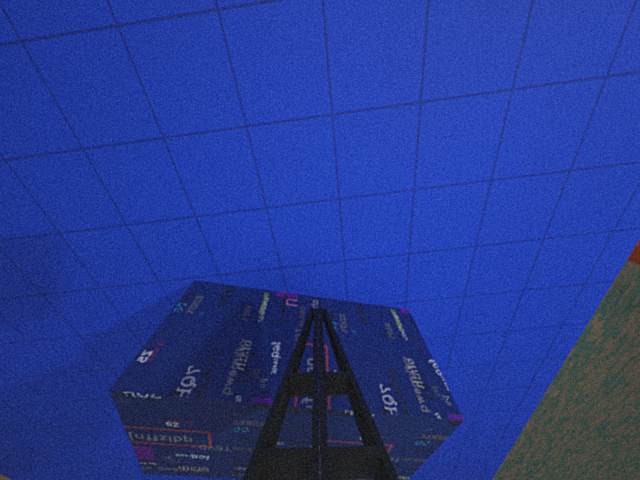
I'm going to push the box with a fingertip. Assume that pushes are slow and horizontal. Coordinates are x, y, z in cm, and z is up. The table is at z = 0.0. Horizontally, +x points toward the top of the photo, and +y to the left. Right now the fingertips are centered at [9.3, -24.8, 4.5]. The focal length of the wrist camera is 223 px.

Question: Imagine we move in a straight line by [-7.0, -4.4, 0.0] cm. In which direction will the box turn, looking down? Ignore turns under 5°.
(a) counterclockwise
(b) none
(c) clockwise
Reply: c

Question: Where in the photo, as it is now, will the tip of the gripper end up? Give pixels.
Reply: [398, 404]

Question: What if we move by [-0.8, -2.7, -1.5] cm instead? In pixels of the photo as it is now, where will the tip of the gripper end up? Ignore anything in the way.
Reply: [373, 300]

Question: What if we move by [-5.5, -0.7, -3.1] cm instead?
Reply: [328, 339]

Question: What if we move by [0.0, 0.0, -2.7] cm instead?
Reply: [317, 273]
